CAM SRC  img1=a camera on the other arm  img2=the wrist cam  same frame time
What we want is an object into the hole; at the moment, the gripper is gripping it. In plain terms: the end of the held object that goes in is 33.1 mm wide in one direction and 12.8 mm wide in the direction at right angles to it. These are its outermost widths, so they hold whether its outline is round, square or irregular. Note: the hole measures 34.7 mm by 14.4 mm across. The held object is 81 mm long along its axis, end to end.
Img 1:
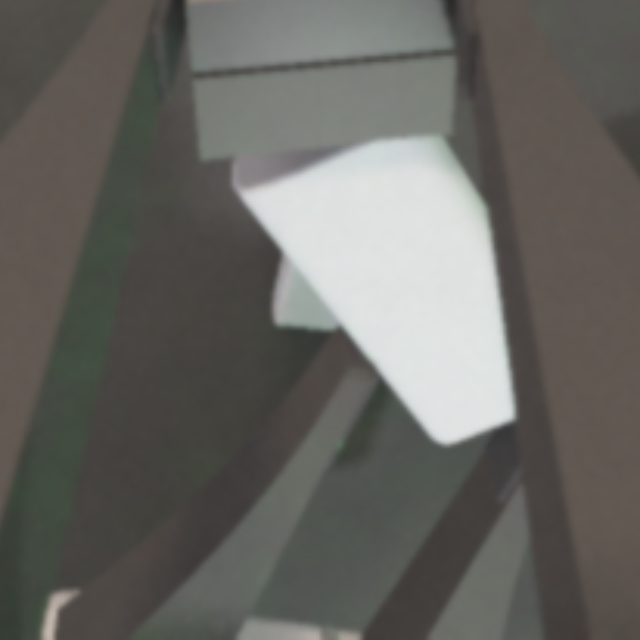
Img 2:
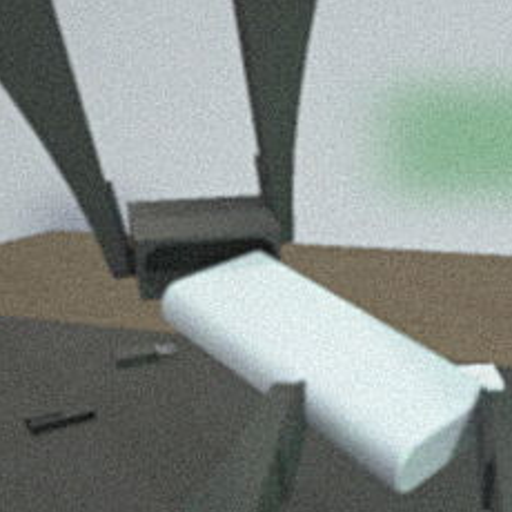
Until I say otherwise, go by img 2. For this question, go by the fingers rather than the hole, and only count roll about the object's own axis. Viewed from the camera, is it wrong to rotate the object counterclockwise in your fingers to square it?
No
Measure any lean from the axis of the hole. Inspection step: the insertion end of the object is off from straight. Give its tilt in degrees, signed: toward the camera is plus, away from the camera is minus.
10°
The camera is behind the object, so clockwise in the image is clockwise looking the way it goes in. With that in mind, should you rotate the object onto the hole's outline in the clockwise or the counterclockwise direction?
Rotate it in the clockwise direction.
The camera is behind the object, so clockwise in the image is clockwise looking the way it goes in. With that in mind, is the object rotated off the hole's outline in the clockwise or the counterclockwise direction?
It's rotated off in the counterclockwise direction.
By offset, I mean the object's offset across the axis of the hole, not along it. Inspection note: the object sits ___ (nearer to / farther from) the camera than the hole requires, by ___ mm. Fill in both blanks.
Farther from, 3.0 mm
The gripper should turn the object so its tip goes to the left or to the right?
So the tip goes to the right.
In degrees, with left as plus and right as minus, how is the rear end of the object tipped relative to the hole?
-24°
